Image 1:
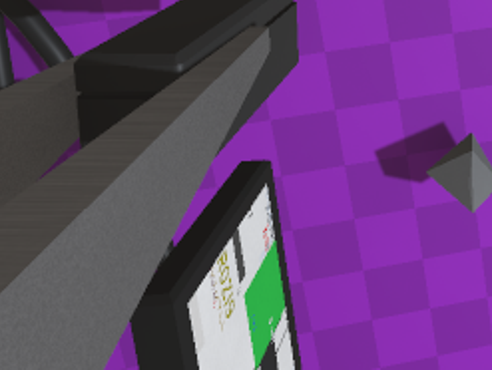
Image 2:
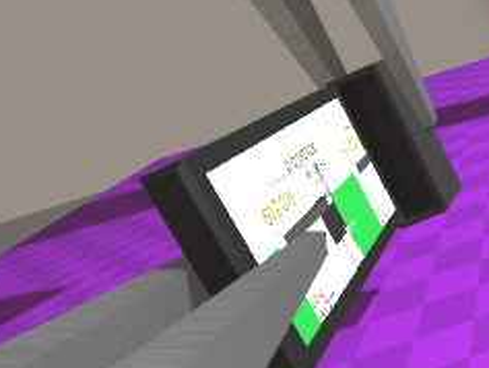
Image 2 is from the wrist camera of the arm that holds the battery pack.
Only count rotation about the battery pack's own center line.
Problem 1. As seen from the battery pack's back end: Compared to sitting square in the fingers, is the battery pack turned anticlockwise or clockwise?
Anticlockwise
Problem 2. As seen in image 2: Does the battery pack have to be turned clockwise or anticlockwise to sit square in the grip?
Clockwise
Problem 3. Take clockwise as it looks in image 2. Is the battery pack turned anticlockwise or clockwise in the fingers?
Anticlockwise
